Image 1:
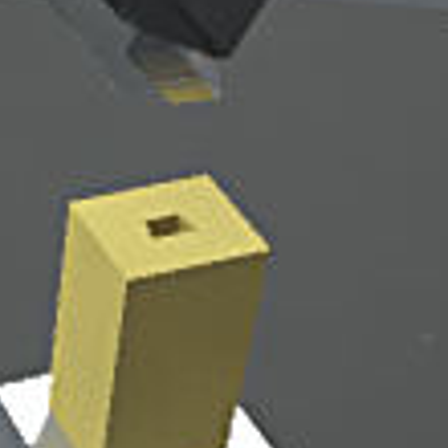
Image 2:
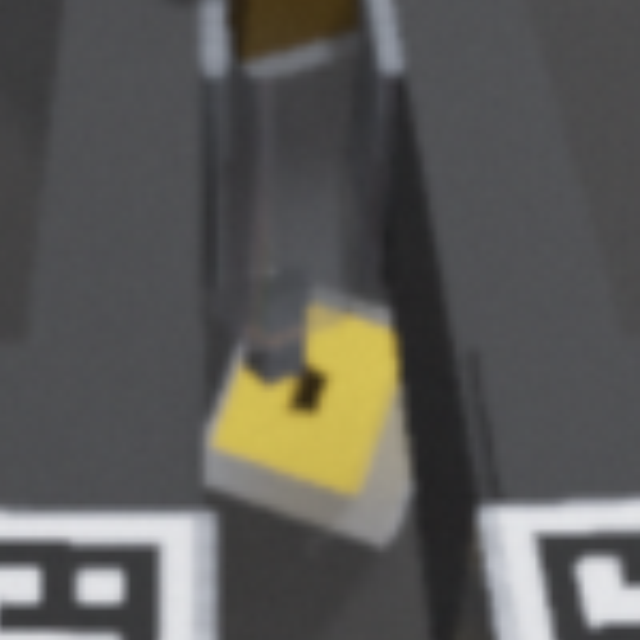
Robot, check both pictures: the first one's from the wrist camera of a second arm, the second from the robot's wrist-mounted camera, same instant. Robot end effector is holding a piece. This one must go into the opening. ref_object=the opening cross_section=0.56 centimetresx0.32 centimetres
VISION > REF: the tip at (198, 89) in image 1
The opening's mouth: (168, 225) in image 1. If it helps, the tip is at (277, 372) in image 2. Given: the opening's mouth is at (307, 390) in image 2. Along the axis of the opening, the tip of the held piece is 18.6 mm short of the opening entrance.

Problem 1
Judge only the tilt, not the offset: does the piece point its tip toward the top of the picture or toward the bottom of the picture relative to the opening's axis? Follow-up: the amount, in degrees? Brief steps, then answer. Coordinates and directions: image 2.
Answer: Tip at (277, 372)
30 mm back along its center line: (288, 105)
If it were straight, that would be at (244, 341)
The difference has a component of 250.6 px toward the top of the picture
At about 12.72 px/mm, that's 250.6 / 12.72 = 19.7 mm
Its rear end leans asin(19.7 / 30) = 41° that way, so its tip points toward the bottom of the picture
Final answer: 41° down

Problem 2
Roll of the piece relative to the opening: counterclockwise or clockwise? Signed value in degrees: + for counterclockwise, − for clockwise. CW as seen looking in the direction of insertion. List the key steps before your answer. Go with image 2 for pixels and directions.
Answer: Across its tip, its midline runs from (252, 381) to (302, 363)
Matched to the opening, that would run from (267, 390) to (287, 353)
So it's rolled about 41° clockwise
Final answer: -41

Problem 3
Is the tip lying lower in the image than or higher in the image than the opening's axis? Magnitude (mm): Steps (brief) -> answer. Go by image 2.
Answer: Tip at (277, 372), opening at (307, 390)
Gap along the axis ≈ 18.6 mm
Pushed straight in, it lands at (292, 386)
Its miss has a component of 4.8 px toward the top of the picture
Scale that way ≈ 9.73 px/mm
Offset = 4.8 / 9.73 = 0.5 mm
Final answer: 0.5 mm higher
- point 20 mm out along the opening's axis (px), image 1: (193, 69)
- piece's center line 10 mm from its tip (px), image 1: (156, 42)
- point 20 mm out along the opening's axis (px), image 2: (292, 375)
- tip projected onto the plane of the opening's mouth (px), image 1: (175, 233)
